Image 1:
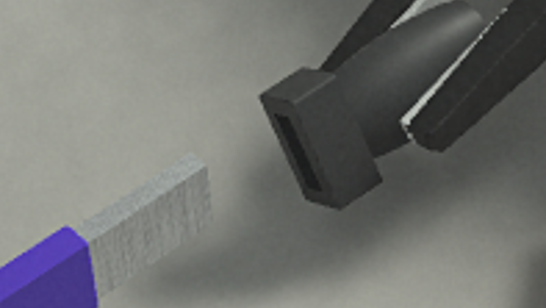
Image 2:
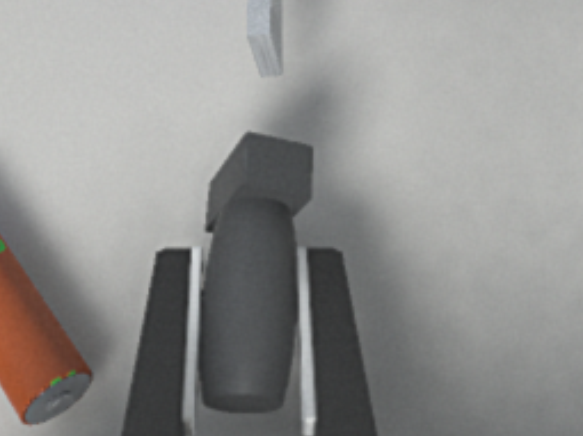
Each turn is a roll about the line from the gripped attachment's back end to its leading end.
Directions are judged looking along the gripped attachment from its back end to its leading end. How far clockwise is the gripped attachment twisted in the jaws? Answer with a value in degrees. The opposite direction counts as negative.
19
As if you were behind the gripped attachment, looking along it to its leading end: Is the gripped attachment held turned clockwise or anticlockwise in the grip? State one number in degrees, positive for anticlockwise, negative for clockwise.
-19
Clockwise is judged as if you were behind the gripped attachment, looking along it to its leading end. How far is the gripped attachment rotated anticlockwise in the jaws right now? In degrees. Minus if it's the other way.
-19
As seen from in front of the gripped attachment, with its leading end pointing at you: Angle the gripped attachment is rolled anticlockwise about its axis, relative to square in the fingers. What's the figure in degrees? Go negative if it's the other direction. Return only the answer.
19
